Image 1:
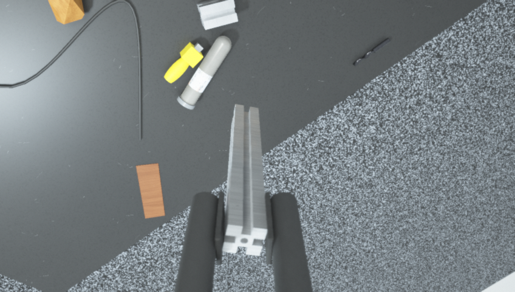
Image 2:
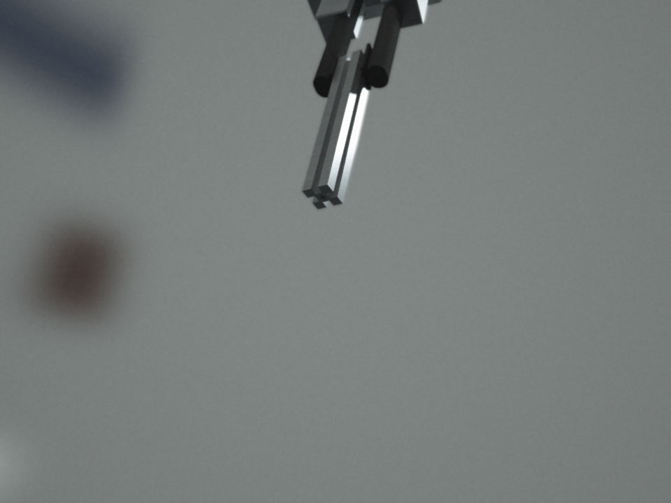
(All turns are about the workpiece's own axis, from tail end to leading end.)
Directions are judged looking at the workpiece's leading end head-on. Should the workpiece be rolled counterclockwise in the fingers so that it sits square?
no

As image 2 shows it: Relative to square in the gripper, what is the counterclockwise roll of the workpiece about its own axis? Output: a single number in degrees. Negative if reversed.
+10

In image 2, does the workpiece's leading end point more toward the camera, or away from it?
toward

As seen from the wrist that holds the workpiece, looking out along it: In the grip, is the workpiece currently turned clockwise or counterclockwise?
clockwise
